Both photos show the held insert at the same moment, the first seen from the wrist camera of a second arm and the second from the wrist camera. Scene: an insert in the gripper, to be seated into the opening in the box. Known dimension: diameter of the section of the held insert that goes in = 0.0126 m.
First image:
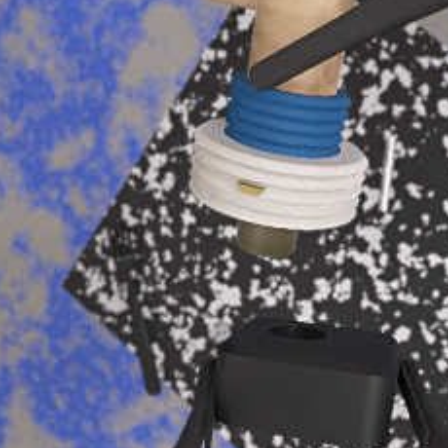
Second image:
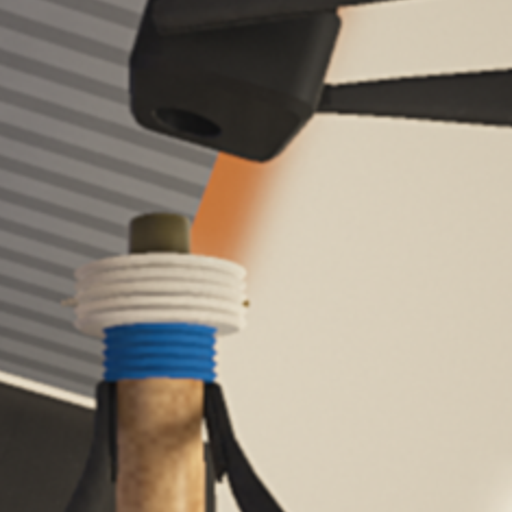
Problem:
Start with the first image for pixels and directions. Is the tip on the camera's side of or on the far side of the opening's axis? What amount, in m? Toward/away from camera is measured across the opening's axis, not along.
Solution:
far side, 0.0015 m

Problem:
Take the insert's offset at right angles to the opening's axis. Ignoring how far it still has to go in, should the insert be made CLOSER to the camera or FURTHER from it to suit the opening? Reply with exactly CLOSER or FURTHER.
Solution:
CLOSER

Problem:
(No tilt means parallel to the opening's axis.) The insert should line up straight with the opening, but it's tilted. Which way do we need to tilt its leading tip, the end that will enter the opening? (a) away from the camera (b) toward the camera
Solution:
b

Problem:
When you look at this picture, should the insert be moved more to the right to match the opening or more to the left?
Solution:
right

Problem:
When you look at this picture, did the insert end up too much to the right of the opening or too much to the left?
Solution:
left

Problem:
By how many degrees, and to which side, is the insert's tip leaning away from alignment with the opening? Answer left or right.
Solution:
5 degrees, left
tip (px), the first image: (265, 245)
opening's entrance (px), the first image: (297, 331)
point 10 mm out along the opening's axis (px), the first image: (302, 285)
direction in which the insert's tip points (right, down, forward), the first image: [-0.16, 0.83, 0.53]
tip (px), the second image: (159, 222)
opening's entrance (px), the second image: (187, 123)
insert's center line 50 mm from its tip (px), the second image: (159, 477)
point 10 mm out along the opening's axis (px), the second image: (171, 175)
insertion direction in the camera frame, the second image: [0.29, -0.96, -0.02]
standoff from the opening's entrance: 0.0175 m
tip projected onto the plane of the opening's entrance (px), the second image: (185, 137)
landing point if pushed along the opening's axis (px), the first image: (258, 326)
